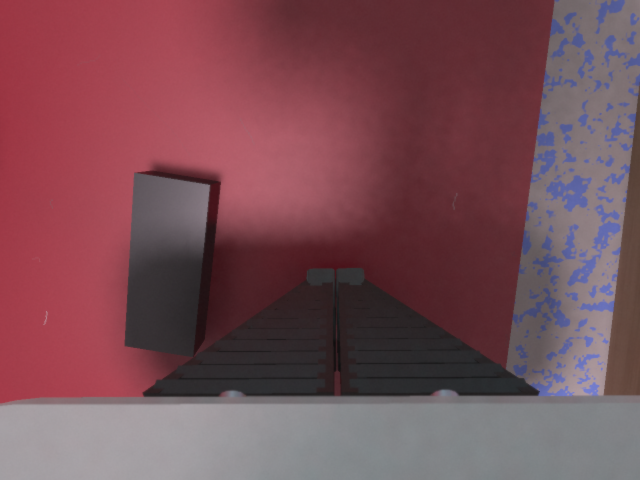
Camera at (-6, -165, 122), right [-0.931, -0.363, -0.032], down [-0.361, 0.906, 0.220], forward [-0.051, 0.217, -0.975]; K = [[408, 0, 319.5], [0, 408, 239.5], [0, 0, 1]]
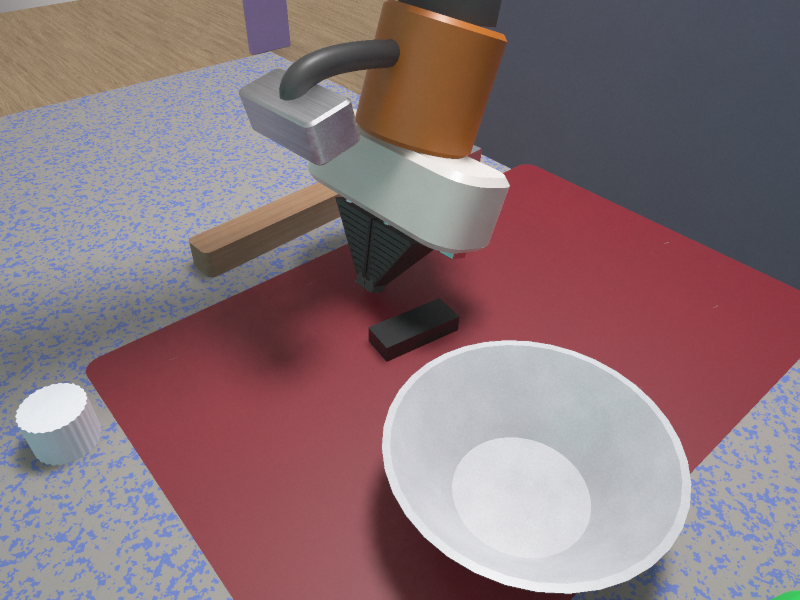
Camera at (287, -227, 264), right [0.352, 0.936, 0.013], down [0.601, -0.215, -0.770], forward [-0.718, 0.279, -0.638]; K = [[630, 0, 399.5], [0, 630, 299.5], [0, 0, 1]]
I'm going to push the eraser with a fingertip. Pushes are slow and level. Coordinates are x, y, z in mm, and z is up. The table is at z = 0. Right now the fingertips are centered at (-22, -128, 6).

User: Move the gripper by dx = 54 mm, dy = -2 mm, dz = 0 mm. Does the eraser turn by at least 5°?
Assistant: Yes.

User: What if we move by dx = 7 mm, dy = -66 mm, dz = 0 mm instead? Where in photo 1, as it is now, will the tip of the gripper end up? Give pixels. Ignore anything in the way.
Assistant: (401, 53)

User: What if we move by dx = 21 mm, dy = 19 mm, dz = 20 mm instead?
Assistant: (232, 345)
